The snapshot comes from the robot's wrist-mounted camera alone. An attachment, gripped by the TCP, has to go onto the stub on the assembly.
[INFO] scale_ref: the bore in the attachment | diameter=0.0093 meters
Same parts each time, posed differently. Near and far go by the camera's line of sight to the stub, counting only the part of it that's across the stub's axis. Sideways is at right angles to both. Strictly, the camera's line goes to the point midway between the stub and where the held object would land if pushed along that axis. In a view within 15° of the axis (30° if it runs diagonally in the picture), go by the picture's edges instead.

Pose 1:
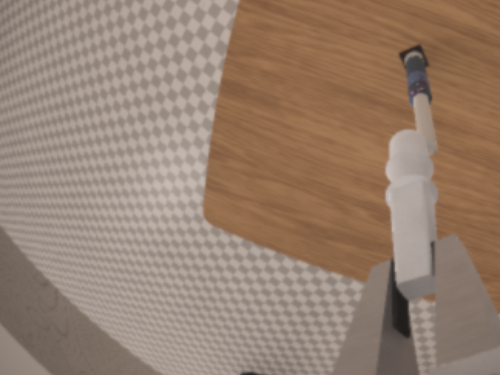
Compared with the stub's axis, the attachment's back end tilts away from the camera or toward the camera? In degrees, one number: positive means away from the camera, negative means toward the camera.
0

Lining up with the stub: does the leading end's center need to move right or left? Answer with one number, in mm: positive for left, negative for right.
-9.0

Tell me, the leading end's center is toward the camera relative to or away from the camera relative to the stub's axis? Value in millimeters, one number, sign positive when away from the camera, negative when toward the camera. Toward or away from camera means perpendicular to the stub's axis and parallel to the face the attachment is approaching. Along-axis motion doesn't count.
-5.1
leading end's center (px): (408, 145)

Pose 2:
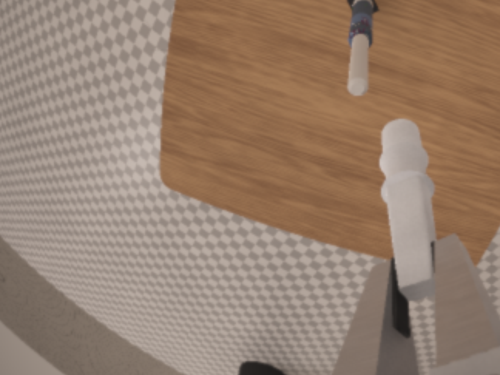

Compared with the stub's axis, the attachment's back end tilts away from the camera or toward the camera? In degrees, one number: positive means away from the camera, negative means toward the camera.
0

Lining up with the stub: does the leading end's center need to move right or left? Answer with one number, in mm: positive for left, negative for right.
17.4

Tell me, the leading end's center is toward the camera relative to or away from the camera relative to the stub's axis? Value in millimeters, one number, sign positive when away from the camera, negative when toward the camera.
21.3
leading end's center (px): (400, 134)

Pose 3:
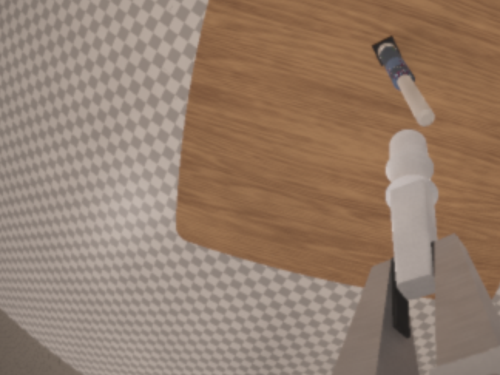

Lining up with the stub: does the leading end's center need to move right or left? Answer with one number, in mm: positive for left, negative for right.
-12.9

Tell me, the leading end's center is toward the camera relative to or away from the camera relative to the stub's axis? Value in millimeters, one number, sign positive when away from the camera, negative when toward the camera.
1.6
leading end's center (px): (408, 145)

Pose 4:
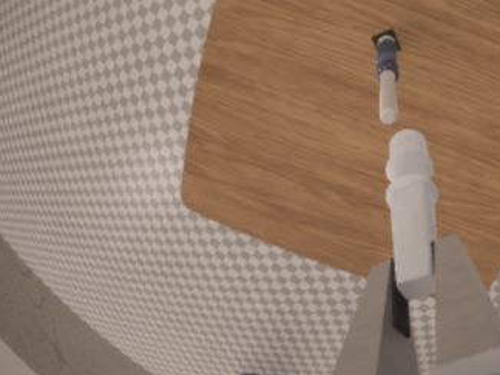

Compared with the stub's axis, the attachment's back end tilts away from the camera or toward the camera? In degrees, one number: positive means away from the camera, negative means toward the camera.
1

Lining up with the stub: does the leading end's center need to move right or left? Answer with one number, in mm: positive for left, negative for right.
7.8

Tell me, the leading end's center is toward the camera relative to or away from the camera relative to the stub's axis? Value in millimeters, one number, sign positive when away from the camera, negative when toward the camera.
7.6
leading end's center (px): (408, 145)

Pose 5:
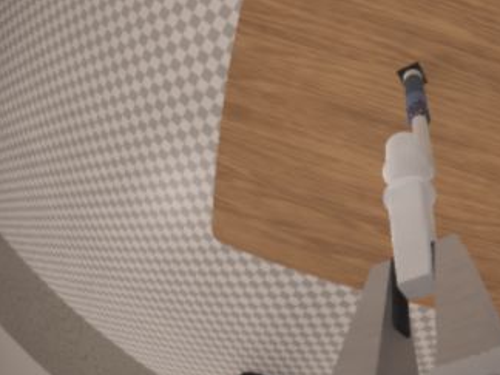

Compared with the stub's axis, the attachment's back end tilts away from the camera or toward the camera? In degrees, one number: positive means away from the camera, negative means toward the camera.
-1

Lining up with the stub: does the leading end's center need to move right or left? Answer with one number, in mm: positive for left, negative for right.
-9.3

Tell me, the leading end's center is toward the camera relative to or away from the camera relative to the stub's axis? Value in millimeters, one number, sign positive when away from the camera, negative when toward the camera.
-16.9
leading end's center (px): (404, 147)

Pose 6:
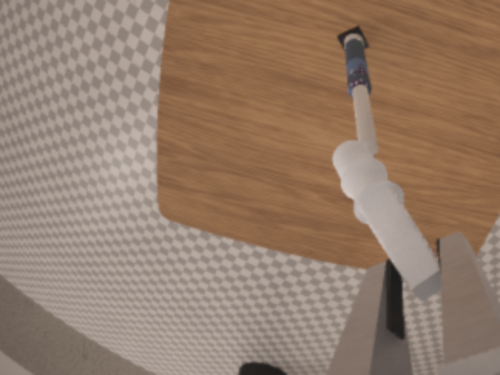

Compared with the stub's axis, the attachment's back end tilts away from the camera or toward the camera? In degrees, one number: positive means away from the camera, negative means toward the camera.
-8

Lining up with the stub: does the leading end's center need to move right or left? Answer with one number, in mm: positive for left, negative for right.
-8.5

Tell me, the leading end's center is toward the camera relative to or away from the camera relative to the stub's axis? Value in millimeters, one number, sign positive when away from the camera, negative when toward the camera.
-2.2
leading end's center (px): (350, 156)

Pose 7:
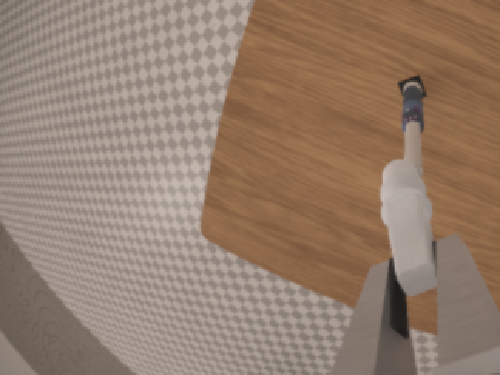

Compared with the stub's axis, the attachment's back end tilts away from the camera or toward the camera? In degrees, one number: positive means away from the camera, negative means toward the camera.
-9

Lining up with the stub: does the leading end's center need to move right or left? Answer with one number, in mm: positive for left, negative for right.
-6.1

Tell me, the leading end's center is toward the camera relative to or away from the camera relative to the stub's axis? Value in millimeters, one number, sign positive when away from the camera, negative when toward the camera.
0.0
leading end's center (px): (400, 175)

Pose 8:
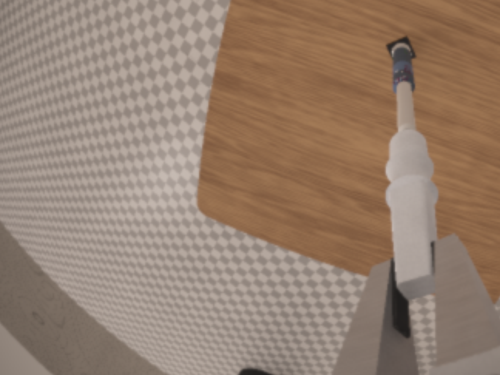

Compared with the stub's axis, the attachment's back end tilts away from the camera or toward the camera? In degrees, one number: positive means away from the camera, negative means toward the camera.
0

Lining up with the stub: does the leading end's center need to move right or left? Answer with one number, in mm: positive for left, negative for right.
0.0

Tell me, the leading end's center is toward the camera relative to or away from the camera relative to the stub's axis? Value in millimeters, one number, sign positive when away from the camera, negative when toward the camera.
0.0
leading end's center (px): (408, 145)
